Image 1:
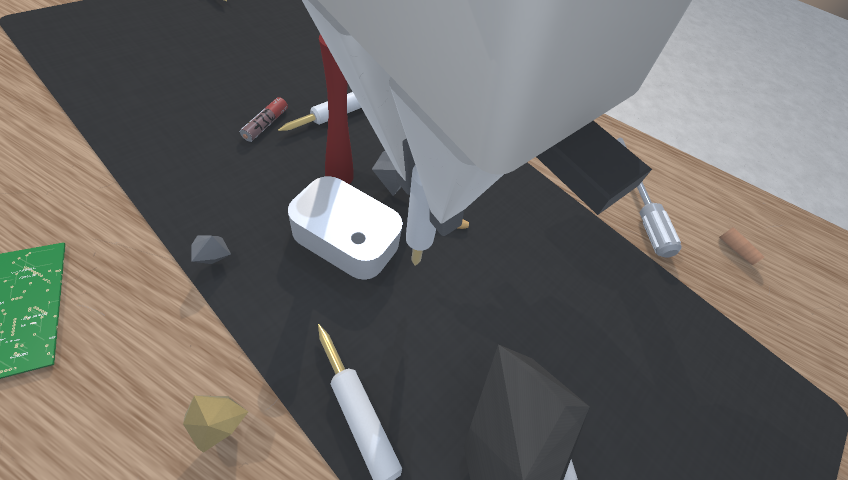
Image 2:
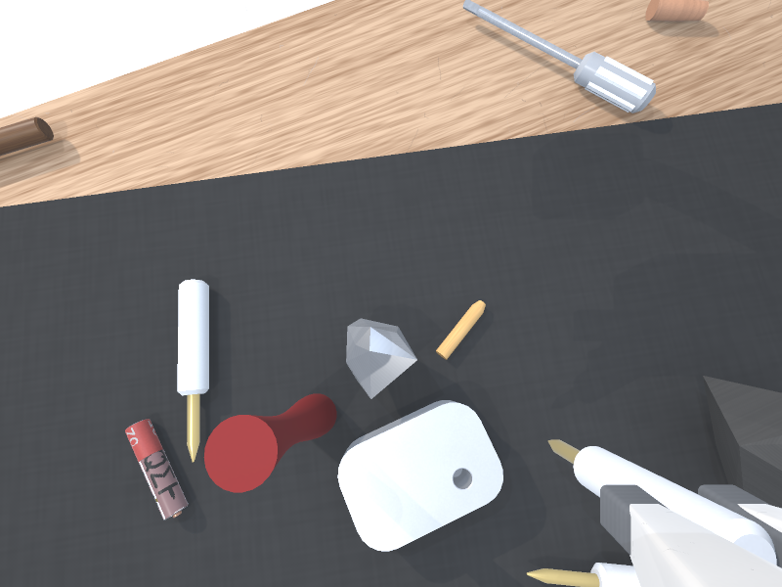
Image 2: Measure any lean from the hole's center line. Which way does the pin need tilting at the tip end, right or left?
Right

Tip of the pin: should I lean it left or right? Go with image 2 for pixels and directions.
Right.

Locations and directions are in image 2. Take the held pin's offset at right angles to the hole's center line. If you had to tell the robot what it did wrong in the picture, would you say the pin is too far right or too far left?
I'd say it's too far right.

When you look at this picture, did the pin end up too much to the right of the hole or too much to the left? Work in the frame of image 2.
right

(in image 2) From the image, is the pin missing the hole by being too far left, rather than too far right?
No

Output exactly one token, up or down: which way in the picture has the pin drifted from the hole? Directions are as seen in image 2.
up

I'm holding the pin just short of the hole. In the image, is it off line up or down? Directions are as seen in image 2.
up

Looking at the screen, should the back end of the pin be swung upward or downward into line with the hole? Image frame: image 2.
upward
